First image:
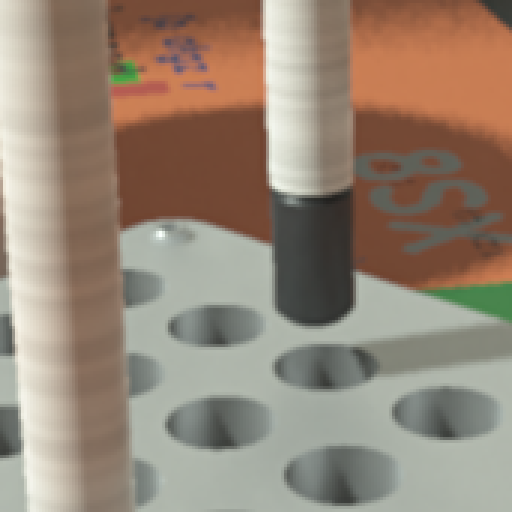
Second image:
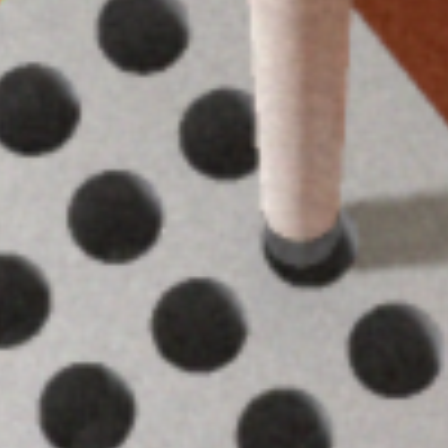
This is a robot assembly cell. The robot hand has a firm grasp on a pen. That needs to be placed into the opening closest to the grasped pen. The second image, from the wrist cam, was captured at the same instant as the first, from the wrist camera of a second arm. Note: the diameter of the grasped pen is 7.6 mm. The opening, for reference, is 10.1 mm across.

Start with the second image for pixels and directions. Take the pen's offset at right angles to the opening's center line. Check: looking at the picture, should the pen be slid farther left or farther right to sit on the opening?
Farther right
